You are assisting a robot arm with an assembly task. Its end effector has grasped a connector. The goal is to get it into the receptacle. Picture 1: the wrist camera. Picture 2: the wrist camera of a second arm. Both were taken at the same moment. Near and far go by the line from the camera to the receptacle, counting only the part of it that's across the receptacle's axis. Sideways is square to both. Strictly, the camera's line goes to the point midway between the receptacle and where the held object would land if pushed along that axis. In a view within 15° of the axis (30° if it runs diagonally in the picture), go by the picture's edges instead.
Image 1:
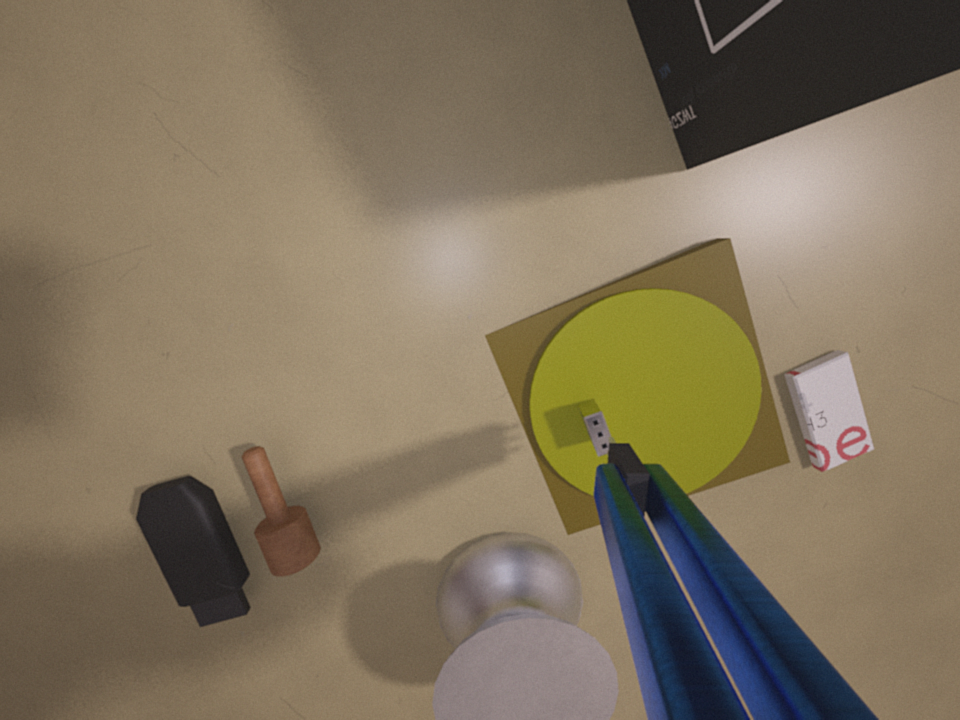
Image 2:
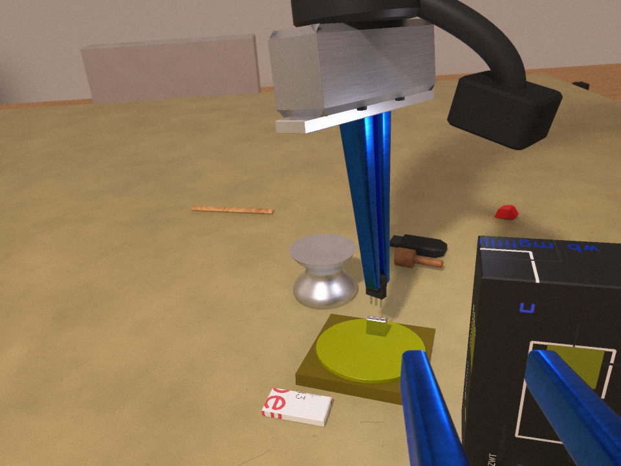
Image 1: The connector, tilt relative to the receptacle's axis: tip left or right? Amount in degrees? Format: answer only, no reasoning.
0°
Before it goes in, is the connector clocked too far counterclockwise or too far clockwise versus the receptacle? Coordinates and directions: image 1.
clockwise
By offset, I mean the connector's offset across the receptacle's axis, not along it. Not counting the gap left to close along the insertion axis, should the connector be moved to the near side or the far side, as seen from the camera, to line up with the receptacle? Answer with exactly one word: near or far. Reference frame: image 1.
near
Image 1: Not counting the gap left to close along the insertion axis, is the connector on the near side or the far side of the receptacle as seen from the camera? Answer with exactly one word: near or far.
far
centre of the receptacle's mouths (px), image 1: (600, 435)
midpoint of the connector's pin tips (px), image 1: (609, 452)
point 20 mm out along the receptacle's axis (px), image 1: (621, 473)
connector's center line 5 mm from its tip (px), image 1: (614, 462)
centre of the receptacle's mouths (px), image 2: (376, 318)
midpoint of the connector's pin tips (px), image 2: (376, 305)
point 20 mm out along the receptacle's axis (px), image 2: (377, 288)
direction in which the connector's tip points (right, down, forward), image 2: [0.04, 0.93, 0.36]
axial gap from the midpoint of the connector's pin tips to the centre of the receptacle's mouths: 9 mm
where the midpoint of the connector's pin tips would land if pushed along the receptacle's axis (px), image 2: (375, 318)
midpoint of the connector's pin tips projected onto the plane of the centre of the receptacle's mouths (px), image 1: (601, 437)
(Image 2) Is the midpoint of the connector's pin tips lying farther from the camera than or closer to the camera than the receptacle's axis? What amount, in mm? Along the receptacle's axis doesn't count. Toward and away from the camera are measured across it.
0 mm
